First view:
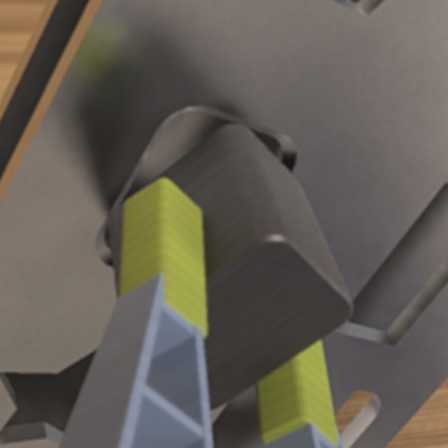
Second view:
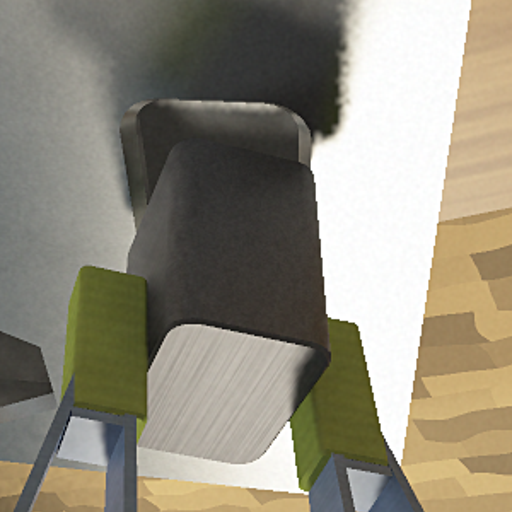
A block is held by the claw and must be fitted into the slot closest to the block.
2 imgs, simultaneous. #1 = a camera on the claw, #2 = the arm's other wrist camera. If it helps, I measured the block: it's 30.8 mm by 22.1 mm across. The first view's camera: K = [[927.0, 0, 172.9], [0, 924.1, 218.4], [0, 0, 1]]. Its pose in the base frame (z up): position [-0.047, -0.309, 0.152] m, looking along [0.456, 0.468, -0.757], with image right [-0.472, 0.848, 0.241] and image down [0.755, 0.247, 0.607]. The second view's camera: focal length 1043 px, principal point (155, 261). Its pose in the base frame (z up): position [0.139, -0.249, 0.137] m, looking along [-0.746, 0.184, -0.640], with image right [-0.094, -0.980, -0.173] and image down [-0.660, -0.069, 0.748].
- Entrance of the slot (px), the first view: (195, 202)
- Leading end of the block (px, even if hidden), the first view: (204, 206)
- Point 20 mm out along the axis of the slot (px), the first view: (226, 274)
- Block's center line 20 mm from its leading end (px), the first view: (223, 275)
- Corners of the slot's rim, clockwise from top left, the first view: (181, 108), (296, 149), (207, 283), (96, 254)
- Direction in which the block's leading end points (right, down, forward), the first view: [-0.12, -0.57, 0.82]
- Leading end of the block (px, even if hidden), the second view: (217, 218)
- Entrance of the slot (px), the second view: (218, 192)
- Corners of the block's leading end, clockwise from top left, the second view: (180, 133), (318, 167), (248, 291), (125, 264)
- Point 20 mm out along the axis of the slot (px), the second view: (199, 291)
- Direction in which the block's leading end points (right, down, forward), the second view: [0.04, -0.75, 0.66]
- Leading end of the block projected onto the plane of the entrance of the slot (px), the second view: (220, 201)
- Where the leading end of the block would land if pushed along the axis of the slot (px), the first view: (199, 194)
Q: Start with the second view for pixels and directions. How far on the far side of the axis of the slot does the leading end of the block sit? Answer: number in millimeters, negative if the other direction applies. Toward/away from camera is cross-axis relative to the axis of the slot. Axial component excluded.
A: 1.8
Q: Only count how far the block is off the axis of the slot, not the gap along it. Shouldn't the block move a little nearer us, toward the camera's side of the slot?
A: Yes
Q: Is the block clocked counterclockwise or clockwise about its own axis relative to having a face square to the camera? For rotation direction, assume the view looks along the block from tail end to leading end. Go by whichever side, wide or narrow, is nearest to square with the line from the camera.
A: Clockwise
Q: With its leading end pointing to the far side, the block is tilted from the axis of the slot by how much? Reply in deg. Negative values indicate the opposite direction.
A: 1
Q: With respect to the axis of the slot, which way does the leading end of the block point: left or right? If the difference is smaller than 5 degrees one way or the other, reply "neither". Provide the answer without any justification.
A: Left
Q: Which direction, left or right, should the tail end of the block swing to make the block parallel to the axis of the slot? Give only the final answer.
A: Left
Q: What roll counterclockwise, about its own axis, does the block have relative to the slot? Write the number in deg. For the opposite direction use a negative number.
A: -22
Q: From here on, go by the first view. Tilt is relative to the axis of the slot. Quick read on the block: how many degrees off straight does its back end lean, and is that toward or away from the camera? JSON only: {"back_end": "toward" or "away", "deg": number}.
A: {"back_end": "toward", "deg": 6}
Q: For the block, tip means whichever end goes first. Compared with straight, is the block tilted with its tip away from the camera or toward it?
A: It's tilted with its tip away from the camera.
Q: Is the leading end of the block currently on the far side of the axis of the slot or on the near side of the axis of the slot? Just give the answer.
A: Near side
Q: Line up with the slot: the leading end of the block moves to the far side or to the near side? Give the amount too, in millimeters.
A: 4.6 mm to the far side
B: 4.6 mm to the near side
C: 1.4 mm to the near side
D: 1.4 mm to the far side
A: D
